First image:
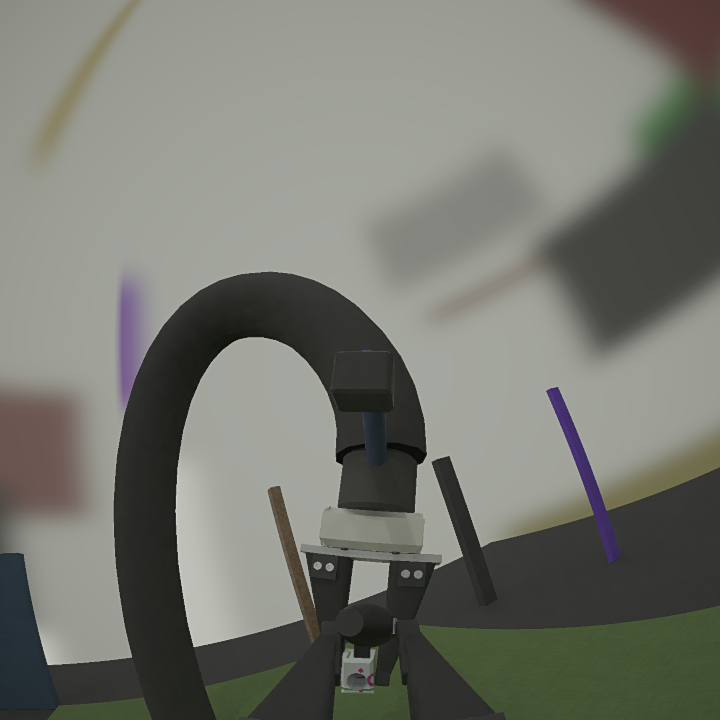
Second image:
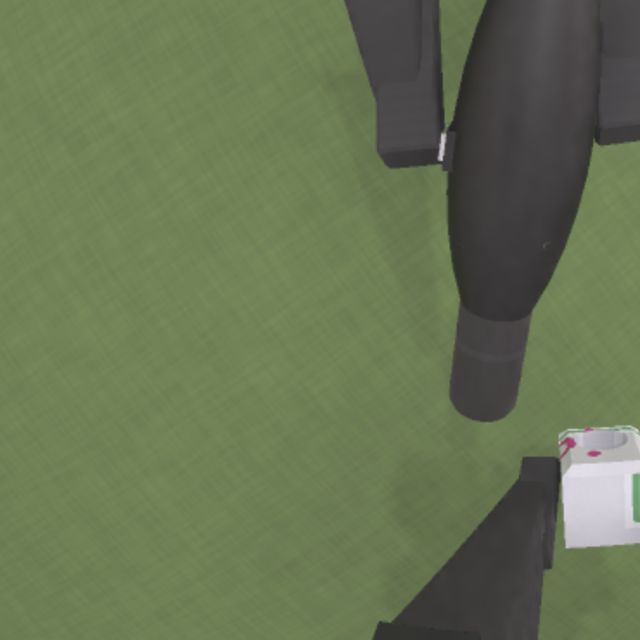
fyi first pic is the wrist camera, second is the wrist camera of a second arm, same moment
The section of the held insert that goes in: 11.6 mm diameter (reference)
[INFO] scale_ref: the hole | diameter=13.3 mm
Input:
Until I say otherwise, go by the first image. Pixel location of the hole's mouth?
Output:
[356, 681]
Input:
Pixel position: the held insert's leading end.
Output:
[393, 628]
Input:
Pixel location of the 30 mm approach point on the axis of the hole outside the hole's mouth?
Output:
[350, 701]
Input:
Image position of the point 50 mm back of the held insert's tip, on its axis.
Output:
[368, 625]
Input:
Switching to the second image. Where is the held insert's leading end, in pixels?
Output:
[481, 403]
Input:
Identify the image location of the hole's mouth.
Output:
[601, 439]
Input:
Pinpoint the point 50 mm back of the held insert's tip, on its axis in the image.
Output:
[523, 132]
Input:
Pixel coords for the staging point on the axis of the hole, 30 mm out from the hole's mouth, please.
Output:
[598, 326]
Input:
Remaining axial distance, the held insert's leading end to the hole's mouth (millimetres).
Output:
28.2 mm
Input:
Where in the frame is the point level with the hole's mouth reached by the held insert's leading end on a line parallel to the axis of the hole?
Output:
[491, 539]
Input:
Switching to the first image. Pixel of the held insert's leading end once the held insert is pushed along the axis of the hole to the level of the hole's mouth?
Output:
[394, 615]
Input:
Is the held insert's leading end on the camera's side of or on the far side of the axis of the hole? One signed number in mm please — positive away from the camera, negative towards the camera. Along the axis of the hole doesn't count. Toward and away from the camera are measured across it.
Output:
-51.5
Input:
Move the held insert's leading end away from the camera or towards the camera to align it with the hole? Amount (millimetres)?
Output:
Away, 51.5 mm
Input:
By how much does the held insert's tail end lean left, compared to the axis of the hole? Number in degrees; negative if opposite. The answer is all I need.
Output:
14
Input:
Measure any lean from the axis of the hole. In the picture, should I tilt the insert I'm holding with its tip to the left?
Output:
Yes
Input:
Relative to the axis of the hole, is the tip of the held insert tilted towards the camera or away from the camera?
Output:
Away
